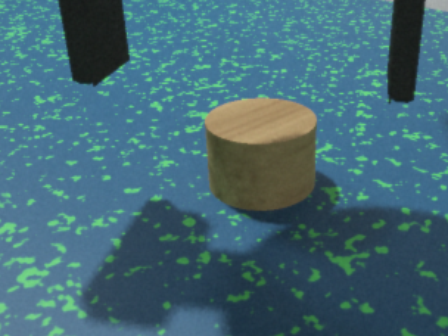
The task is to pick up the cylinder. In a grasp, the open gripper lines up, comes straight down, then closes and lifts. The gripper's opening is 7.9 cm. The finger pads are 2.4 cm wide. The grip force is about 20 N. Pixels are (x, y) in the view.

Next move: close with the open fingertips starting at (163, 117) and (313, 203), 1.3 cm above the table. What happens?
It's held firmly, and lifts cleanly.
